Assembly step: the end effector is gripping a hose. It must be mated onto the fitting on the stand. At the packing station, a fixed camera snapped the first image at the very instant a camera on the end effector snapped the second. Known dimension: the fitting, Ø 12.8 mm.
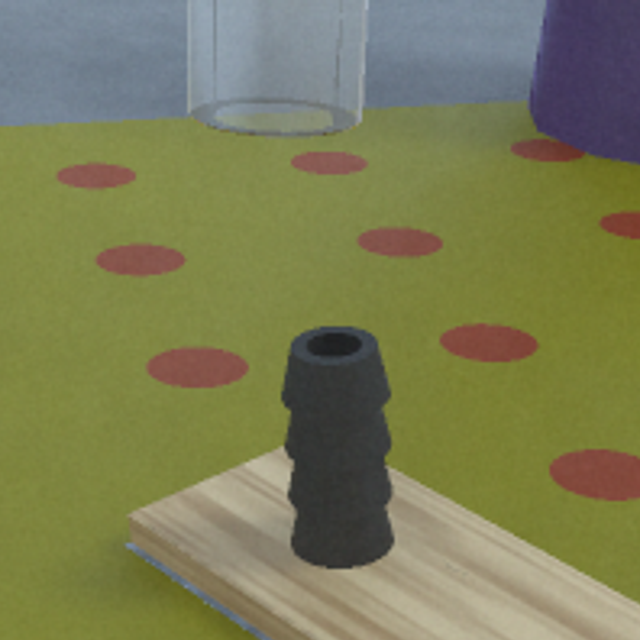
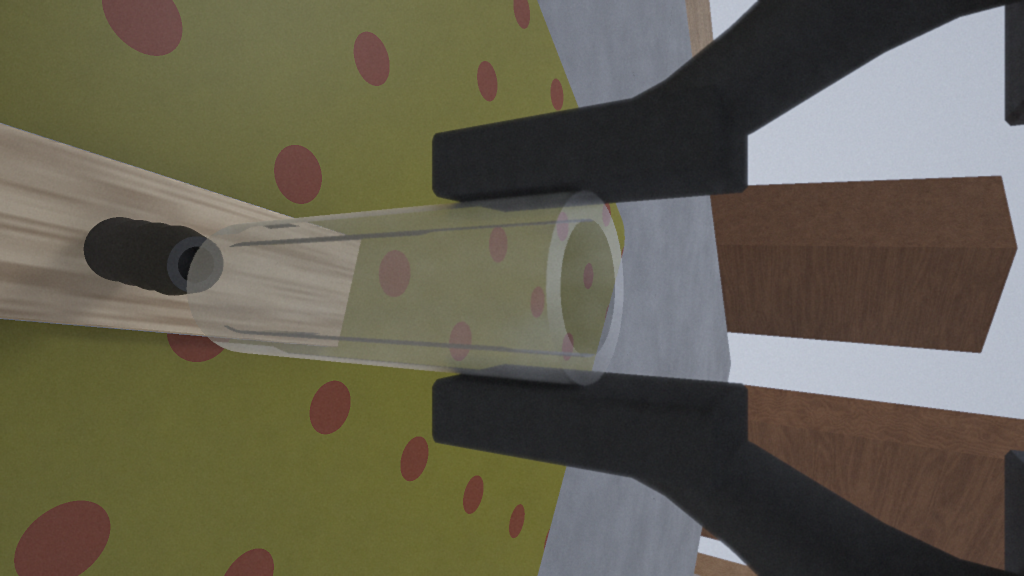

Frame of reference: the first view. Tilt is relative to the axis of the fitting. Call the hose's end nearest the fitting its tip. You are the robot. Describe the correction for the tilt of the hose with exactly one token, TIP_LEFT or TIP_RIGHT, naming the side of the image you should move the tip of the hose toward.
TIP_RIGHT
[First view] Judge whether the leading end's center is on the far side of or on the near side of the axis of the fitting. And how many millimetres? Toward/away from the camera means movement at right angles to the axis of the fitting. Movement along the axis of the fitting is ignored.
Far side, 3.9 mm
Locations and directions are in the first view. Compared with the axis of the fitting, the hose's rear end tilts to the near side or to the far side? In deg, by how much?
Far side, 6°
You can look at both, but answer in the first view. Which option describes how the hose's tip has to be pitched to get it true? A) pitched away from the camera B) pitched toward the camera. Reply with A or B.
A
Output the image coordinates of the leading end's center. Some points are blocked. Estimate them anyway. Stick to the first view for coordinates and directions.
(275, 116)
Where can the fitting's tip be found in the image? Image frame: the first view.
(333, 344)
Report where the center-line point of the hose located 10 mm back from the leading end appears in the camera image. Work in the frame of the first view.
(277, 15)
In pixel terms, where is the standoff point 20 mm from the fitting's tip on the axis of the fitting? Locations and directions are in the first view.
(326, 170)
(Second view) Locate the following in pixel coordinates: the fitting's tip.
(196, 264)
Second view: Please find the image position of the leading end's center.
(250, 287)
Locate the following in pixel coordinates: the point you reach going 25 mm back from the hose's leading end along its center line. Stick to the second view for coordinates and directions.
(378, 287)
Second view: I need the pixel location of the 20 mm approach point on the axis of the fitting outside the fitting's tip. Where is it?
(269, 279)
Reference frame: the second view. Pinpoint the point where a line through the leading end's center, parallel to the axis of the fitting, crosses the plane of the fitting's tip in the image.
(158, 267)
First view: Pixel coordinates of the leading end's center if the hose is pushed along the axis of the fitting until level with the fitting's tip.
(288, 332)
